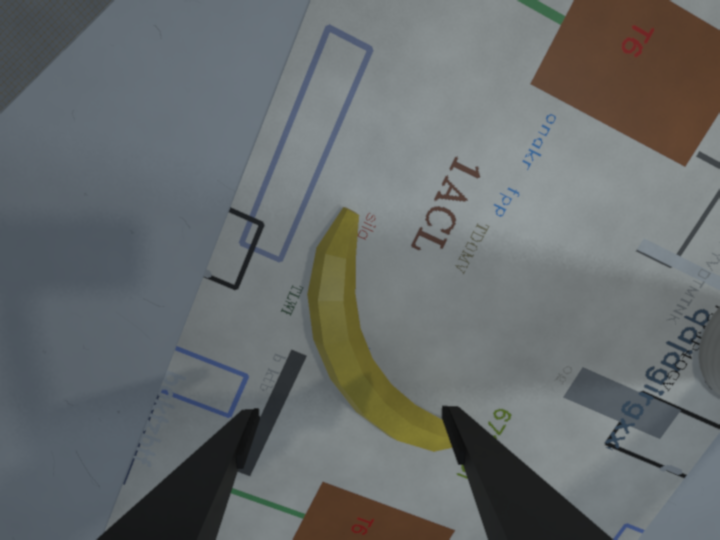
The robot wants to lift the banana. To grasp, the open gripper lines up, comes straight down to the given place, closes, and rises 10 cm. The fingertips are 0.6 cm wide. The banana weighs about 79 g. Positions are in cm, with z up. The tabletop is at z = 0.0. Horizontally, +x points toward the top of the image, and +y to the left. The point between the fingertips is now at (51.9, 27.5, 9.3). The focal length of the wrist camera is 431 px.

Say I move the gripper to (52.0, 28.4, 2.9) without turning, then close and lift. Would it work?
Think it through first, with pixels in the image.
Open fingertips: (267, 345) and (403, 344)
Their height above the table: 2.9 cm
Way in: clear.
Between the pads: nothing. They close 0.3 cm short of it.
Answer: No.

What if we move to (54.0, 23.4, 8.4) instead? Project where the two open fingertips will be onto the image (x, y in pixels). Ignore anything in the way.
(356, 357) and (532, 354)

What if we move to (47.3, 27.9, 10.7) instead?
(250, 527) and (433, 523)

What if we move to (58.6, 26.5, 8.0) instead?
(281, 251) and (466, 250)

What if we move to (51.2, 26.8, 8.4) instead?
(280, 413) and (452, 411)
